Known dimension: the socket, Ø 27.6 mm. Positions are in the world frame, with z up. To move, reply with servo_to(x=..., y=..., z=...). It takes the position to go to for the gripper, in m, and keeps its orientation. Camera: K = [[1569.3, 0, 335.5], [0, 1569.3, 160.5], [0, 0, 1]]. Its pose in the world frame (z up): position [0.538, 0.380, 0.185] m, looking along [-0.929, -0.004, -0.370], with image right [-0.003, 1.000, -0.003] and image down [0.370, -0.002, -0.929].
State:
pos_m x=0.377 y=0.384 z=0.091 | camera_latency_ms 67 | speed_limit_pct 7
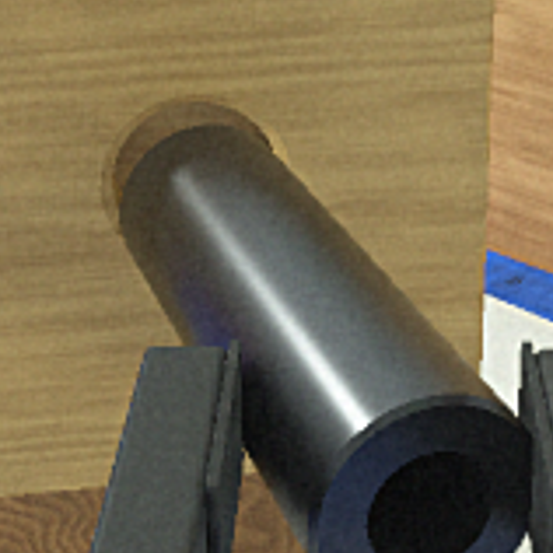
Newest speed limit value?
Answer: 7%
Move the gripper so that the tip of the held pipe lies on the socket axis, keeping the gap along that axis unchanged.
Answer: servo_to(x=0.377, y=0.384, z=0.087)
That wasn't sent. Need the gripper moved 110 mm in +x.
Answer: servo_to(x=0.487, y=0.384, z=0.091)
